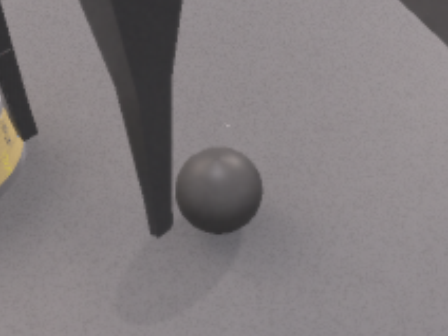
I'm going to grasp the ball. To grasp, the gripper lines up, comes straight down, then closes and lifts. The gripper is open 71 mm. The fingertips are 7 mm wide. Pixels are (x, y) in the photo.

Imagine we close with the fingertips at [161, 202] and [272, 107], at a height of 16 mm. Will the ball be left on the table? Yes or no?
Yes
